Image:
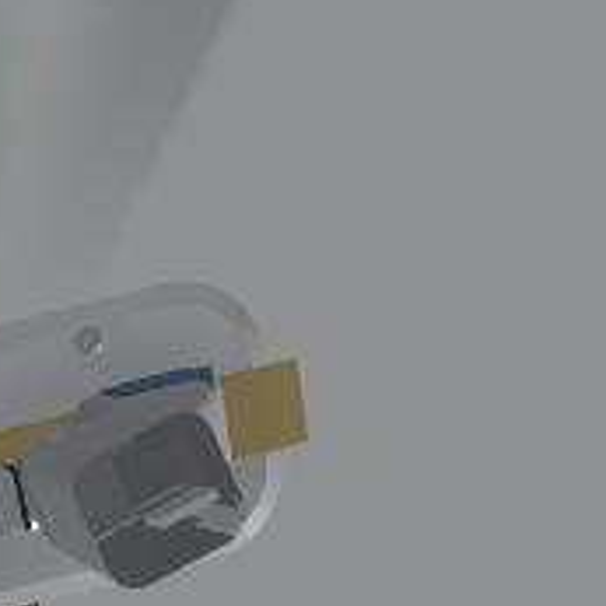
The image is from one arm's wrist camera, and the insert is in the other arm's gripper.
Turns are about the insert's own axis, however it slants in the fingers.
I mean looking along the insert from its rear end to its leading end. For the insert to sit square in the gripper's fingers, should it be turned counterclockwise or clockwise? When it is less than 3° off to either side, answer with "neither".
counterclockwise
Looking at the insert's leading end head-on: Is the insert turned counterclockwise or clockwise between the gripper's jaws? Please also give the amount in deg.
counterclockwise, 15°
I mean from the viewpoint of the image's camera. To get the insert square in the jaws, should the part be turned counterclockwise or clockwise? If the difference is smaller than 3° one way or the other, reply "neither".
clockwise
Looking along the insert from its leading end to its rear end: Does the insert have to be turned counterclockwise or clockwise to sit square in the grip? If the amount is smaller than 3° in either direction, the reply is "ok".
clockwise
